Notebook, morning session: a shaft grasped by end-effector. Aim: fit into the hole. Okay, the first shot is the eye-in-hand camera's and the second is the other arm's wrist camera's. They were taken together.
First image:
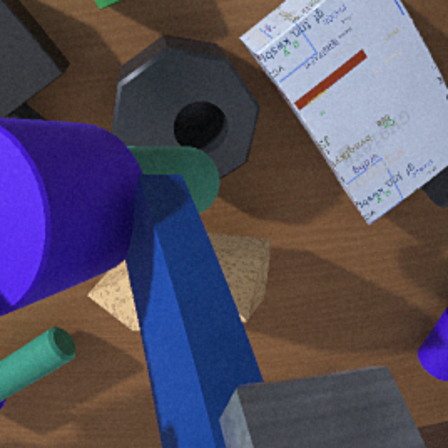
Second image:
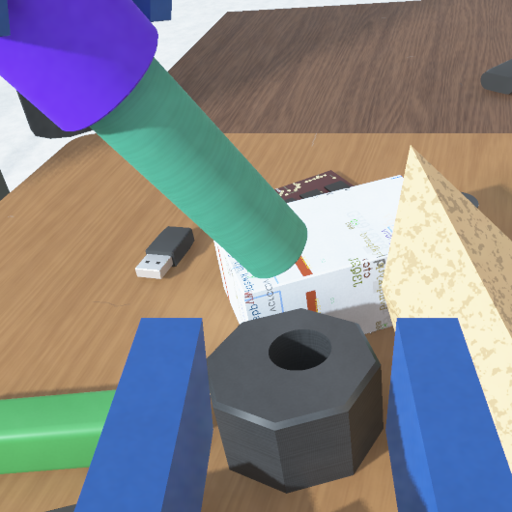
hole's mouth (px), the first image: (200, 128)
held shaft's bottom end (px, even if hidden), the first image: (188, 181)
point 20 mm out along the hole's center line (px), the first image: (207, 149)
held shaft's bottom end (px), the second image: (280, 251)
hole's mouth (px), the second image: (299, 349)
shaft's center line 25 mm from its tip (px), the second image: (220, 191)
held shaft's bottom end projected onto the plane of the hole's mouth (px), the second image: (296, 365)
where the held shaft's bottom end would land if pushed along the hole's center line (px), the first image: (180, 133)
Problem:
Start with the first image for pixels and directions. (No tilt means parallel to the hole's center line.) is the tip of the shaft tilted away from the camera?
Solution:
yes
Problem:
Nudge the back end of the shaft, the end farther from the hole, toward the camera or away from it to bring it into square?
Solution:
Away from it
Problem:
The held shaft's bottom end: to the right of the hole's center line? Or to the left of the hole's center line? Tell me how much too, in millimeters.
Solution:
7.4 mm left
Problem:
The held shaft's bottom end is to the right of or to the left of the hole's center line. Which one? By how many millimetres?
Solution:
7.4 mm left
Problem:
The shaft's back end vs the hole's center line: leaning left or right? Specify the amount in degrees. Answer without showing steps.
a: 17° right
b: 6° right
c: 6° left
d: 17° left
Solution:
d
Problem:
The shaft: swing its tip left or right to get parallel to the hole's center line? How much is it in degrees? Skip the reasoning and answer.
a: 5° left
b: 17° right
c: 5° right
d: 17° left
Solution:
d
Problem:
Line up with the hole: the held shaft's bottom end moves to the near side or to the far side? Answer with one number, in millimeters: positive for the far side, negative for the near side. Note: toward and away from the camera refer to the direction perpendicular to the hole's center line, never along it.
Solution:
0.0
